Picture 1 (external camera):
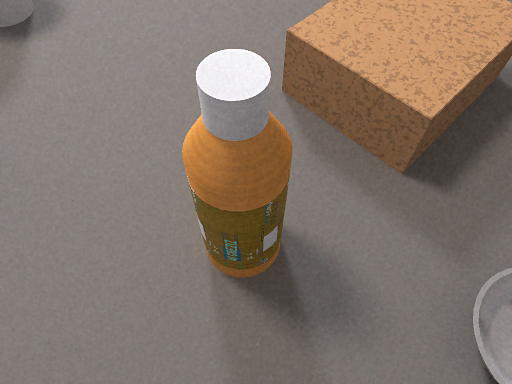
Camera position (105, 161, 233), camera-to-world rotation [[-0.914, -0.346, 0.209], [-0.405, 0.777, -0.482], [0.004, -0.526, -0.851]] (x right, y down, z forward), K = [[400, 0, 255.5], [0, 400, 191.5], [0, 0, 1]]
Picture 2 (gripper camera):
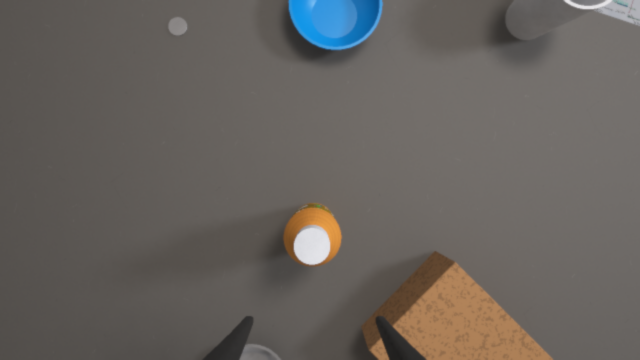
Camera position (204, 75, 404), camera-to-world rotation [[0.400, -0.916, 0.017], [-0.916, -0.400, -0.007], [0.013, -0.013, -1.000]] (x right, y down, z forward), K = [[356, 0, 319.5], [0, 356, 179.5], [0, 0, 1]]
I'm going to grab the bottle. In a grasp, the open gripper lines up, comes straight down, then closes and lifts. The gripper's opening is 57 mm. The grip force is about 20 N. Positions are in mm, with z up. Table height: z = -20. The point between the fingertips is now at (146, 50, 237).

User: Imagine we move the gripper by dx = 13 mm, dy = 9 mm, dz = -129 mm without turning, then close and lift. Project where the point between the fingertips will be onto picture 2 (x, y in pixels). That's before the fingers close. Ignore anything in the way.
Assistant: (311, 242)

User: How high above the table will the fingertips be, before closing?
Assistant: 127 mm

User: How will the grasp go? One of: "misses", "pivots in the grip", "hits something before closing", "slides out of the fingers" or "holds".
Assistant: holds
